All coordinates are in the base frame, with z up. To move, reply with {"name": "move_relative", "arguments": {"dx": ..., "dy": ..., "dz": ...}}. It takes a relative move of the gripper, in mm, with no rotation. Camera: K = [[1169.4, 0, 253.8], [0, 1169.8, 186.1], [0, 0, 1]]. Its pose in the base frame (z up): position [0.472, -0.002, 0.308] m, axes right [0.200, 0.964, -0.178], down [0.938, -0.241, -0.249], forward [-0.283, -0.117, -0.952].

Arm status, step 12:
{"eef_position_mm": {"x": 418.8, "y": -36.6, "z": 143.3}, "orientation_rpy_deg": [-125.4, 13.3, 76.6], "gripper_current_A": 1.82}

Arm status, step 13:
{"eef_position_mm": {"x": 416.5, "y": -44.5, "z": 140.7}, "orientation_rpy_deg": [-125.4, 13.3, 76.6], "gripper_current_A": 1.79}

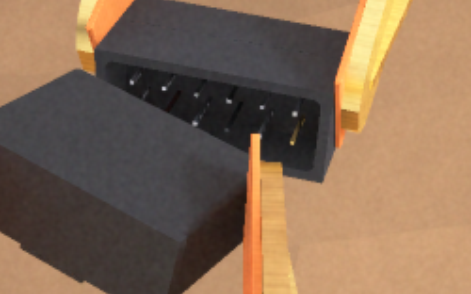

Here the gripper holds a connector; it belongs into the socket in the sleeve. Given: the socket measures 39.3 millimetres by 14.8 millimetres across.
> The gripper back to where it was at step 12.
{"name": "move_relative", "arguments": {"dx": 2.3, "dy": 7.9, "dz": 2.6}}

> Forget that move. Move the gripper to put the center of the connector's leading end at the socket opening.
{"name": "move_relative", "arguments": {"dx": -8.5, "dy": 6.9, "dz": -12.9}}
